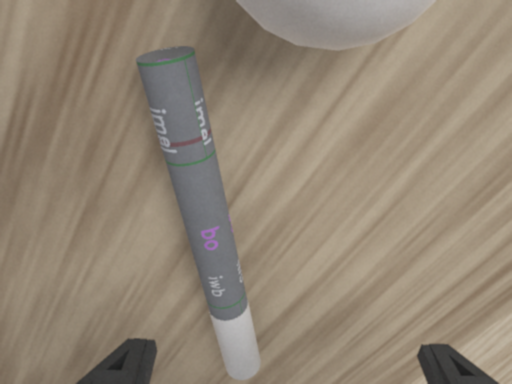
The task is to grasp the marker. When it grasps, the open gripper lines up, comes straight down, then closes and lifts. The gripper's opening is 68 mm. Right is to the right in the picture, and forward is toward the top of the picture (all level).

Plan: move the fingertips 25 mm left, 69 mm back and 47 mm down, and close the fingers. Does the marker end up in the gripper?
Yes.

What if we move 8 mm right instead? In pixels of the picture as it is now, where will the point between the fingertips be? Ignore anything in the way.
(320, 346)

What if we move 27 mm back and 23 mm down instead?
(280, 337)
